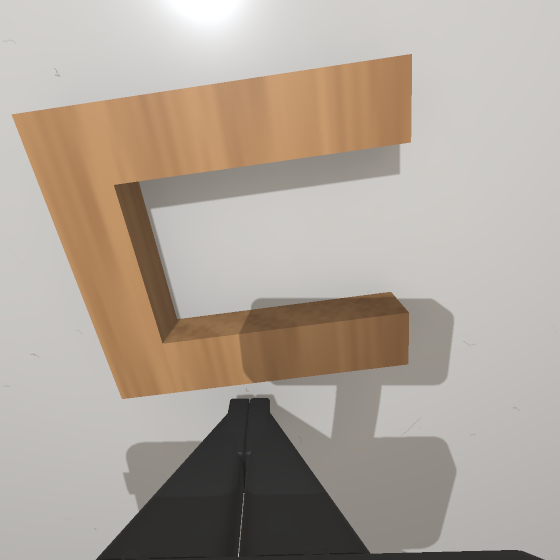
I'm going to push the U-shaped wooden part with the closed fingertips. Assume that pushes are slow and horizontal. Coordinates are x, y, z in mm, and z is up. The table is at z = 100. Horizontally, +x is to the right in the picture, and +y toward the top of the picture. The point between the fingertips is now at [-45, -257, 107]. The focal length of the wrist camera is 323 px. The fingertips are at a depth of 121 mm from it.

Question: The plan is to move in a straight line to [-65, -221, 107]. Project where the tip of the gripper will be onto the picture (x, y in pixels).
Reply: [188, 334]

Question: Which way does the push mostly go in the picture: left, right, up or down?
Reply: up

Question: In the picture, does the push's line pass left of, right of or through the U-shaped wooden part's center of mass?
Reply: Left of it

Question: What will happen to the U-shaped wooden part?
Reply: It slides, and turns clockwise by about 10° (seen from above).

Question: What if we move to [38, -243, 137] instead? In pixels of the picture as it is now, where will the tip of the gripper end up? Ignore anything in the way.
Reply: [541, 454]

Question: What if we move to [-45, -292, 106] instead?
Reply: [253, 482]

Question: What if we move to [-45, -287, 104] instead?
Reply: [253, 467]

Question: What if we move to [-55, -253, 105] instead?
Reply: [224, 404]

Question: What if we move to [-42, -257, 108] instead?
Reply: [258, 419]
